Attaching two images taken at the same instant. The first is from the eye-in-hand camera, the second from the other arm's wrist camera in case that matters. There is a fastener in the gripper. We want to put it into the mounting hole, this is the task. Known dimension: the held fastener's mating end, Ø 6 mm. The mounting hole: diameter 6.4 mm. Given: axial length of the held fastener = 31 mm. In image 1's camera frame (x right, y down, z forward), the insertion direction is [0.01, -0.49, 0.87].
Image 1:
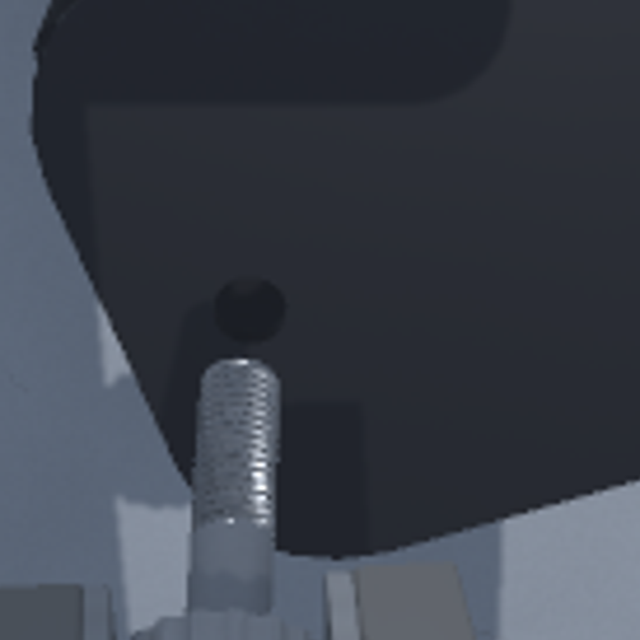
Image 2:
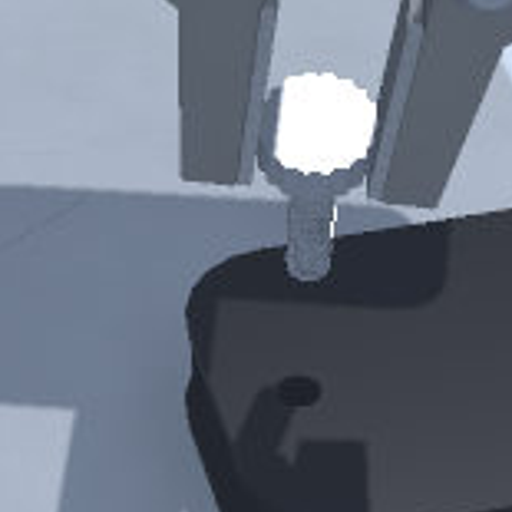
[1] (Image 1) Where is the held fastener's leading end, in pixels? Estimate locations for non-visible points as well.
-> (239, 382)
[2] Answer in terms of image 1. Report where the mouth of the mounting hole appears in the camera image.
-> (249, 310)
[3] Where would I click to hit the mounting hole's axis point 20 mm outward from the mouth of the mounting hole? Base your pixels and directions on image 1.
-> (240, 434)
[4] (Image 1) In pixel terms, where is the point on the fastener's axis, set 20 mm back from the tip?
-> (229, 605)
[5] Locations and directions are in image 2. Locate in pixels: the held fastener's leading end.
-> (308, 263)
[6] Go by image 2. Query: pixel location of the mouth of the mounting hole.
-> (298, 390)
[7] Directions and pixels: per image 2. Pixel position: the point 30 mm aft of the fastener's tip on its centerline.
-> (316, 127)
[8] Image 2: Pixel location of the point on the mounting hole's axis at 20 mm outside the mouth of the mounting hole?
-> (306, 280)
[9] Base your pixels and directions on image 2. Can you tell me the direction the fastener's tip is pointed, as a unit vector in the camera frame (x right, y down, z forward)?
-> [0.05, 0.42, 0.91]
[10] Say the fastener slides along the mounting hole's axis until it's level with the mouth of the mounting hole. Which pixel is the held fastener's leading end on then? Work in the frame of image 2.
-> (300, 370)
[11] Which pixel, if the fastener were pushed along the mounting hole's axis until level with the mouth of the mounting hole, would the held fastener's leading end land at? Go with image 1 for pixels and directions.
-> (249, 266)
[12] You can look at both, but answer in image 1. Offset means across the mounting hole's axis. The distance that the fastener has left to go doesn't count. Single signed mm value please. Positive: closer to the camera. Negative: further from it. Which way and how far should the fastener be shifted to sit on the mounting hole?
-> -4.2
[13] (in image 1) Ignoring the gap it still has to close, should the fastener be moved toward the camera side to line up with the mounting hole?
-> No
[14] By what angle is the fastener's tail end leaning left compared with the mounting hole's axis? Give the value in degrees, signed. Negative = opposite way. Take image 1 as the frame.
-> -1
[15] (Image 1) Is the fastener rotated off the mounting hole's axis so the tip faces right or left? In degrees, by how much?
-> left, 1°
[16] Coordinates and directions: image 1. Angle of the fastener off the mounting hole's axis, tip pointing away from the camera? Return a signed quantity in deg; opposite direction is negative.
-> -19
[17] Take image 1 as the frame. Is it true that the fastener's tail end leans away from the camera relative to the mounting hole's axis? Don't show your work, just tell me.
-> yes
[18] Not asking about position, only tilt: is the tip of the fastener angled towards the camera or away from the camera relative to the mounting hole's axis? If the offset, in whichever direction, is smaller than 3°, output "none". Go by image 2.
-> away
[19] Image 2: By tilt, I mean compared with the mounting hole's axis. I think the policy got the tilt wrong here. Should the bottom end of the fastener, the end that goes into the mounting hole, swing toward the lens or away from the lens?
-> toward
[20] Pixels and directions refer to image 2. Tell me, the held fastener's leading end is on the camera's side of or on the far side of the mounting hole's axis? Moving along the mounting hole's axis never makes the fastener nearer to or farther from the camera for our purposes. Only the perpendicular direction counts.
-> far side
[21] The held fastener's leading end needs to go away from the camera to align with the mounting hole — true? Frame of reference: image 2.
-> no
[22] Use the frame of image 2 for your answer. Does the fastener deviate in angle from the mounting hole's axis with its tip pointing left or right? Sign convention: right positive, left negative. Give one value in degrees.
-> 0
